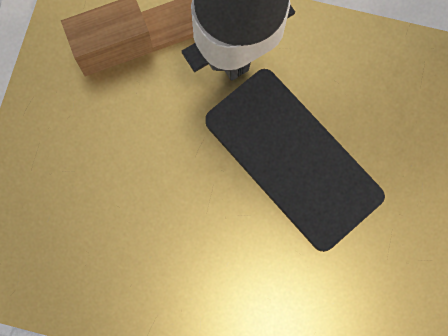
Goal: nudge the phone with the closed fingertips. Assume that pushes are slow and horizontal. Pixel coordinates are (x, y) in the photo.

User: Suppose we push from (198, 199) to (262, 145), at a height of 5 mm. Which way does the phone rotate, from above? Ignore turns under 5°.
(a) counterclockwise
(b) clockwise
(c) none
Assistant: b
